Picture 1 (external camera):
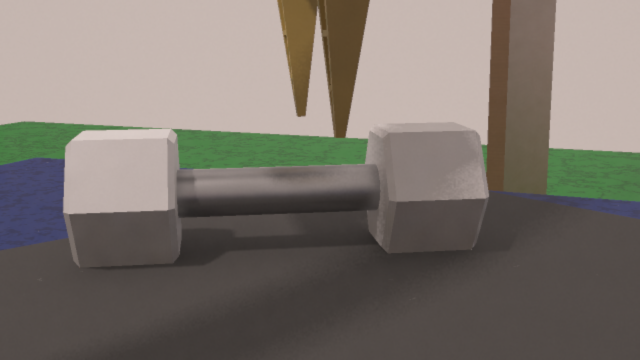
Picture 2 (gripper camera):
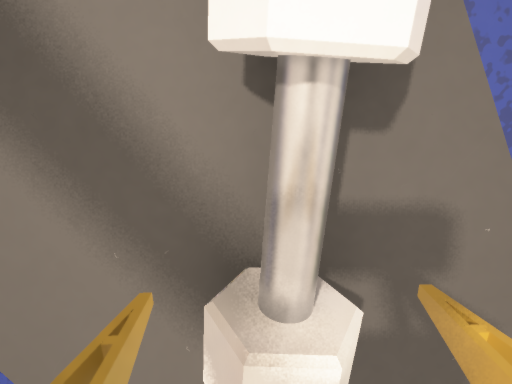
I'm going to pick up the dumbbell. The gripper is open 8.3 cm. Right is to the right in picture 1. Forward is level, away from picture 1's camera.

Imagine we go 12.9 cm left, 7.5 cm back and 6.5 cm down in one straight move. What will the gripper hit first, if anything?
The dumbbell
